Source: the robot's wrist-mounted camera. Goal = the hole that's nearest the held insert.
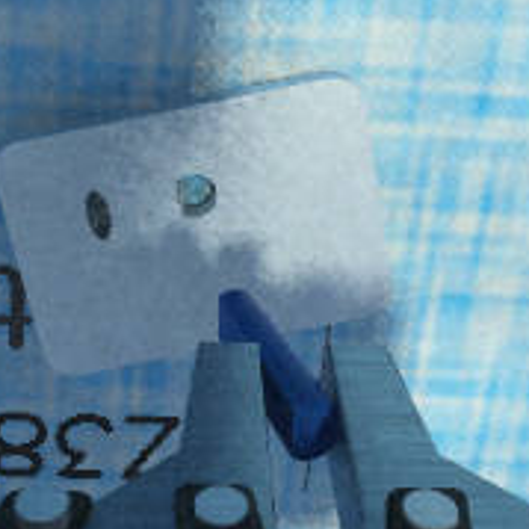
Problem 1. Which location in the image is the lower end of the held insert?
(234, 315)

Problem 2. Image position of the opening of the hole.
(193, 196)

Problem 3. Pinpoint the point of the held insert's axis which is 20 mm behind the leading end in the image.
(293, 403)

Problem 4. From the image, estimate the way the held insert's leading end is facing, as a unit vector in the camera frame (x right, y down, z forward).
[-0.26, -0.27, 0.93]

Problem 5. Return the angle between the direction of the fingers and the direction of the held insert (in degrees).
17°

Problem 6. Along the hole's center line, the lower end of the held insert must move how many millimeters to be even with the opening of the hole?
43.2 mm

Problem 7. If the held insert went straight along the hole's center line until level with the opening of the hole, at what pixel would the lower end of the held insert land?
(204, 171)

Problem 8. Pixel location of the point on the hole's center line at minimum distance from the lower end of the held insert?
(219, 345)

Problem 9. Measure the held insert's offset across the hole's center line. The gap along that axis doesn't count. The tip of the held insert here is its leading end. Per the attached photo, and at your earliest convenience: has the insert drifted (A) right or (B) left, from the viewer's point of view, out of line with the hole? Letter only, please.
A

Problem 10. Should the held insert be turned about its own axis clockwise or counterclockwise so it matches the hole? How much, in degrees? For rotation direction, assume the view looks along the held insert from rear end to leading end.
counterclockwise, 12°

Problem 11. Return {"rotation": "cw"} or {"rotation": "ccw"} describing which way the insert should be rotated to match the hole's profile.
{"rotation": "ccw"}

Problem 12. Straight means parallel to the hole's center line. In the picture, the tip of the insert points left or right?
left

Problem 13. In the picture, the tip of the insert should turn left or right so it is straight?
right

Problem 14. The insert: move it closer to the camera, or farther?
Farther
